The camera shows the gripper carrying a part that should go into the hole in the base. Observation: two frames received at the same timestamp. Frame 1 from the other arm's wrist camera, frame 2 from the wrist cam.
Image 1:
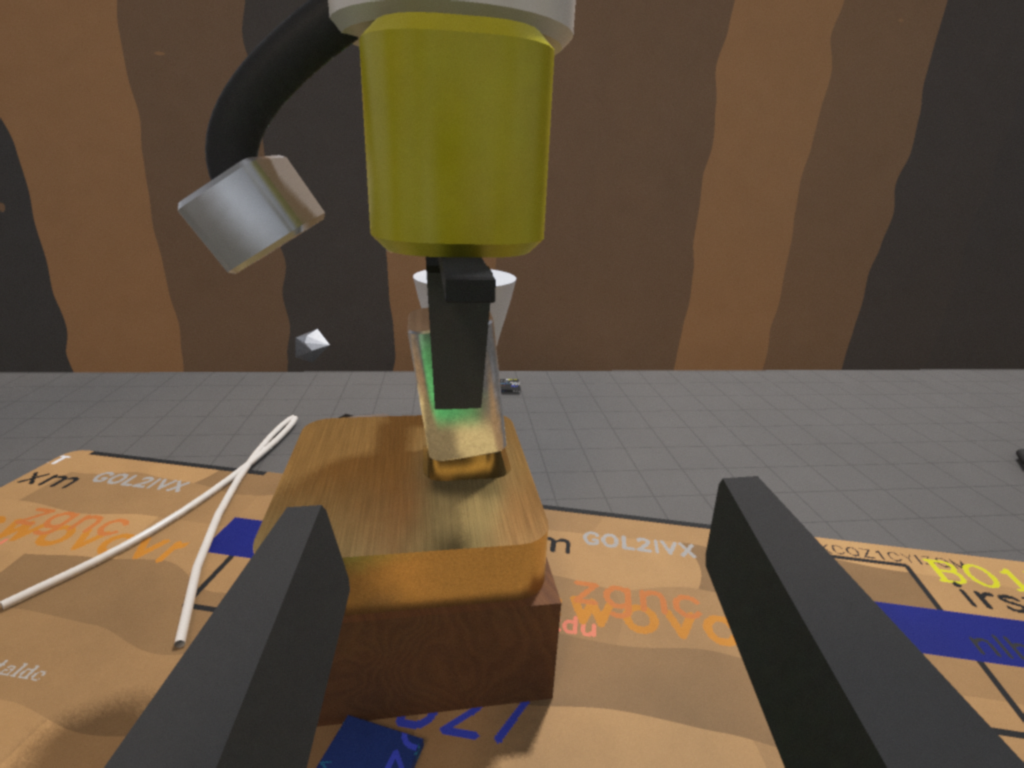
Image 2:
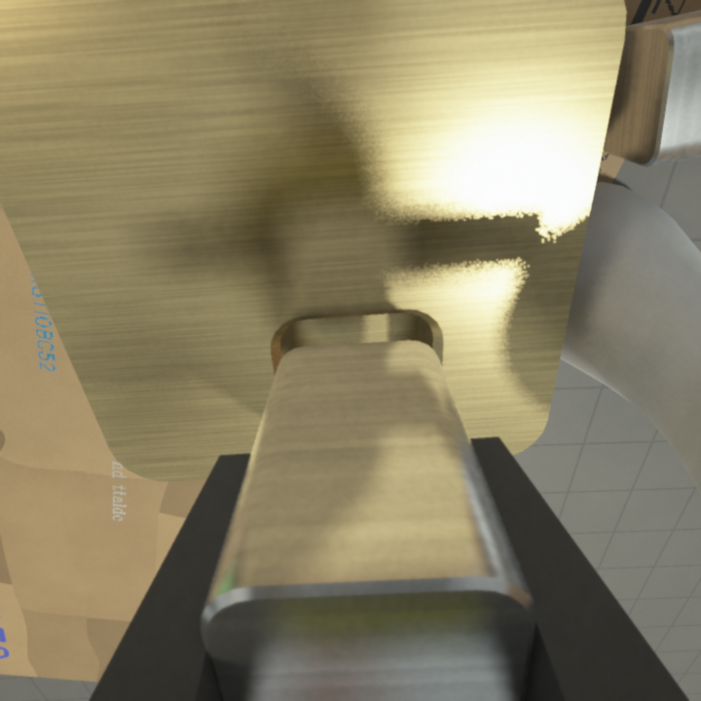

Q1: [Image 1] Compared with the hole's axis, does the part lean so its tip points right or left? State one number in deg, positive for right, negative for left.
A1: +7
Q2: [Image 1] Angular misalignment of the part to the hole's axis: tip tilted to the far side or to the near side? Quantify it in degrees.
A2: Far side, 2°
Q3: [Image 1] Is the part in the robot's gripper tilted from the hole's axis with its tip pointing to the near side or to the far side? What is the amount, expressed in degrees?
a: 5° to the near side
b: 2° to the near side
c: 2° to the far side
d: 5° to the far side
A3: c
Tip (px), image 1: (466, 438)
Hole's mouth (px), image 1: (465, 457)
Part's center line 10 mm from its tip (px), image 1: (463, 415)
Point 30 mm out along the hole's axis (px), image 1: (466, 386)
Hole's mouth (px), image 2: (359, 385)
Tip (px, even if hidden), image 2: (360, 412)
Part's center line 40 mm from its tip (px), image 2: (368, 604)
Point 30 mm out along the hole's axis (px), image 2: (369, 504)
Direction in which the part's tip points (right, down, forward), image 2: [0.00, -0.42, 0.91]
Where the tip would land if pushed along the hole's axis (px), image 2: (358, 386)
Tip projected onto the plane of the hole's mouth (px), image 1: (466, 457)
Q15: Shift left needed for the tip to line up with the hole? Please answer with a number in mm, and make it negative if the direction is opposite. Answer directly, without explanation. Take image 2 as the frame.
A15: 0
